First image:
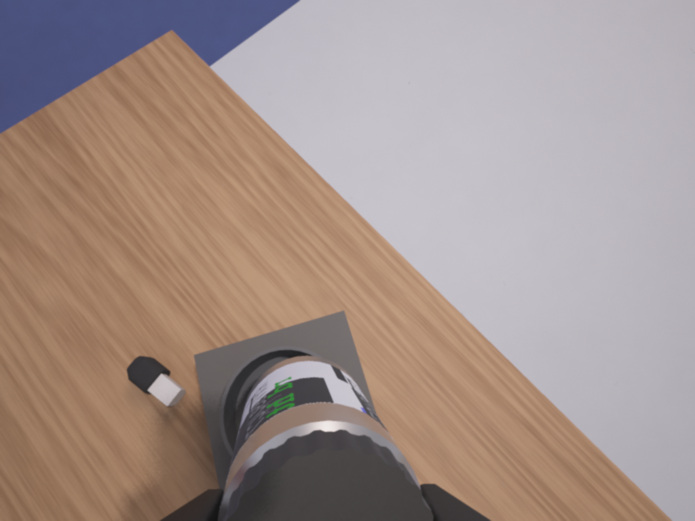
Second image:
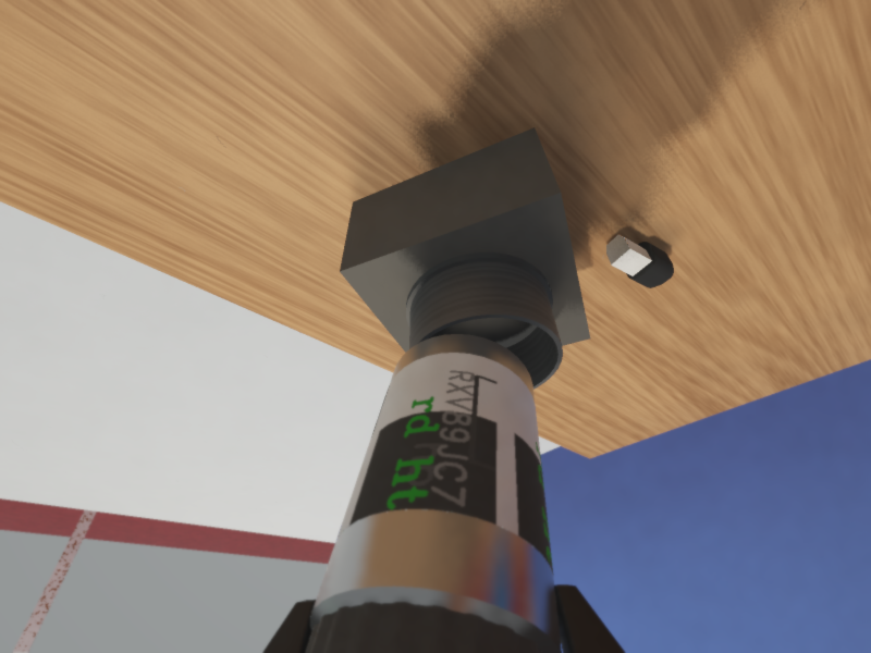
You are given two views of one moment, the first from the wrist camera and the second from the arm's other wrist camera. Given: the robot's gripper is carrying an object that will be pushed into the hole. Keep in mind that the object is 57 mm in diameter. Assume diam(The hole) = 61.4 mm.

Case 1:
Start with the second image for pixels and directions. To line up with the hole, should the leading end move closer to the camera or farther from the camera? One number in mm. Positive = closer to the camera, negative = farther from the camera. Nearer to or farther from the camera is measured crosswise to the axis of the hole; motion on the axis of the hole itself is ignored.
-1.7

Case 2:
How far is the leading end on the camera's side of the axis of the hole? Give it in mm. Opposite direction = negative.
1.7

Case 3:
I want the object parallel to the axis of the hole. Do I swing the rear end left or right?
right

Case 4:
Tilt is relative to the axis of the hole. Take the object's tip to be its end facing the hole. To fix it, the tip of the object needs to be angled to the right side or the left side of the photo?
It needs to be angled to the left side.

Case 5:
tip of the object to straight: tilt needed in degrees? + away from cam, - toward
-17.9°

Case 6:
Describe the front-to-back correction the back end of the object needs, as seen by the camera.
Leaning away from the camera
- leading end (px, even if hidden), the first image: x=304, y=414
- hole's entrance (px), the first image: x=284, y=411
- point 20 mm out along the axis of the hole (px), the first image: x=280, y=411
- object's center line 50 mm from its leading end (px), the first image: x=313, y=462
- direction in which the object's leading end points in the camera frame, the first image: [-0.16, 0.02, 0.99]
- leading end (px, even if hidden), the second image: x=461, y=389
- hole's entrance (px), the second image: x=485, y=364
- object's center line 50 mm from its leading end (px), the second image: x=449, y=498
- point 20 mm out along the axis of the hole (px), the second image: x=490, y=406
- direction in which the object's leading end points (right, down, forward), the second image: [0.13, -0.54, 0.83]
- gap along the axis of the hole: 11.9 mm
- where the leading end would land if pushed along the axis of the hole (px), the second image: x=459, y=365
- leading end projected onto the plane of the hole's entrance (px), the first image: x=306, y=414

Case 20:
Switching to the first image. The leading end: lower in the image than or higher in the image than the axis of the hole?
lower
